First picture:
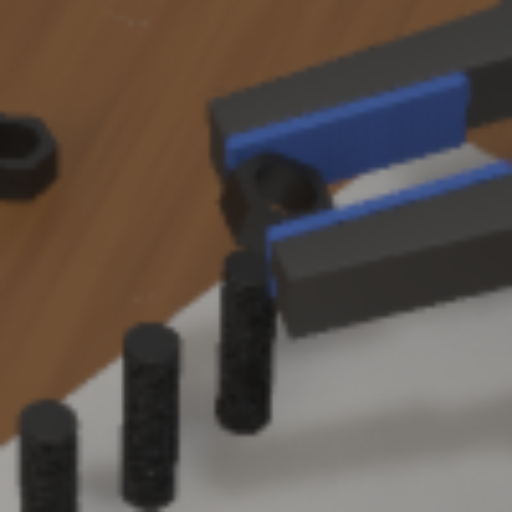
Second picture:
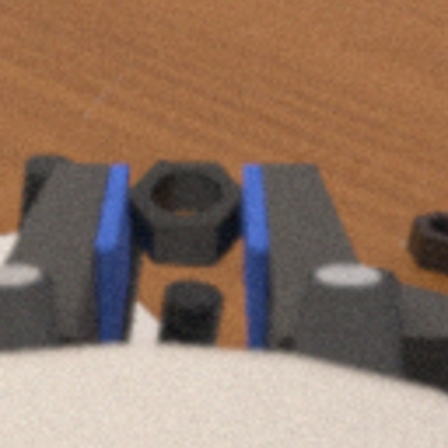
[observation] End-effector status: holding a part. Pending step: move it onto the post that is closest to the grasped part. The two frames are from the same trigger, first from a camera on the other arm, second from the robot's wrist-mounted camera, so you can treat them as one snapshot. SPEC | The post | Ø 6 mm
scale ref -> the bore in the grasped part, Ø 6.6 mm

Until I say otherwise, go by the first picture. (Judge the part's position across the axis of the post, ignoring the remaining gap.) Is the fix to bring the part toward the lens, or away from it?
Away from the lens, 1.2 mm.

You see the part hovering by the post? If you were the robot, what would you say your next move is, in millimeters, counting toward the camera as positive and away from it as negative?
-1.2 mm

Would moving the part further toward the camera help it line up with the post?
No

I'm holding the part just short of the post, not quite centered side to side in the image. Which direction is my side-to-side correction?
Leftward.

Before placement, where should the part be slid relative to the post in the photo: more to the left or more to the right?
It should be slid more to the left.

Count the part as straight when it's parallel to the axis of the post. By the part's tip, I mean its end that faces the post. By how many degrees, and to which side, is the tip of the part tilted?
17° to the left

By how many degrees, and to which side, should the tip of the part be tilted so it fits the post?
17° to the right

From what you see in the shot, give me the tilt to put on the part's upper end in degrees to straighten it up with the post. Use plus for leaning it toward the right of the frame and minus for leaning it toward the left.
-17°
